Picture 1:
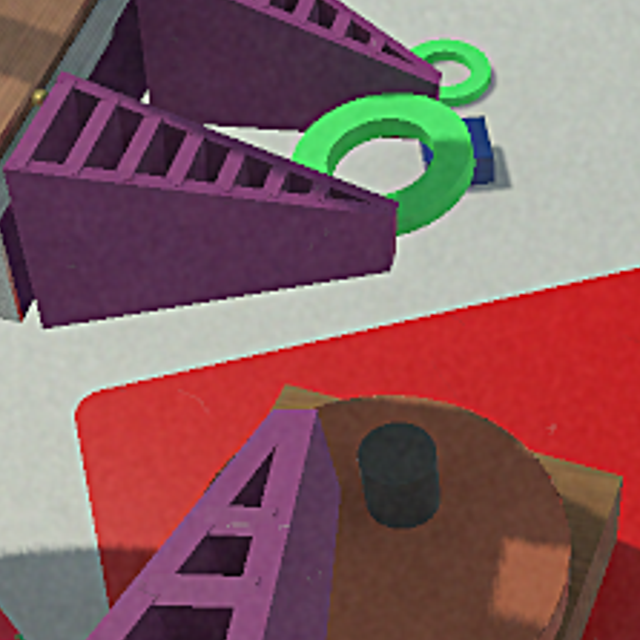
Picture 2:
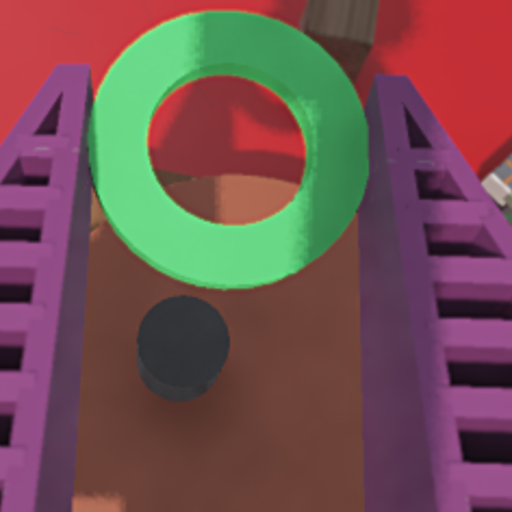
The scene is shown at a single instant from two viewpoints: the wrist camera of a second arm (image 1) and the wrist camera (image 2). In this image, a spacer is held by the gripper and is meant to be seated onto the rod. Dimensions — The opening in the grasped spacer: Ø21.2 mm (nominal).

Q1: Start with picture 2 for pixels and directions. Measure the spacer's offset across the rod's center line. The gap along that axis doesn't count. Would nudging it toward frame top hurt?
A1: Yes
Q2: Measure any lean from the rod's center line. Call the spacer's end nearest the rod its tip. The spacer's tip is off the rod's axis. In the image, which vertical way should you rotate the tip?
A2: Down
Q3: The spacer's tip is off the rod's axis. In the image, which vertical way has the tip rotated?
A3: Up
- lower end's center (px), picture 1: (385, 173)
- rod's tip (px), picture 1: (397, 453)
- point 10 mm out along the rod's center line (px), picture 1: (393, 429)
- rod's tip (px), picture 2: (183, 340)
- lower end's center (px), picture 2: (226, 152)
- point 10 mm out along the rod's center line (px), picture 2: (186, 331)
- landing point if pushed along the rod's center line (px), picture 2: (185, 314)
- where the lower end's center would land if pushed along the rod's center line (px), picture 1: (418, 457)
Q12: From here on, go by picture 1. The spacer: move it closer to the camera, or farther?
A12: Farther
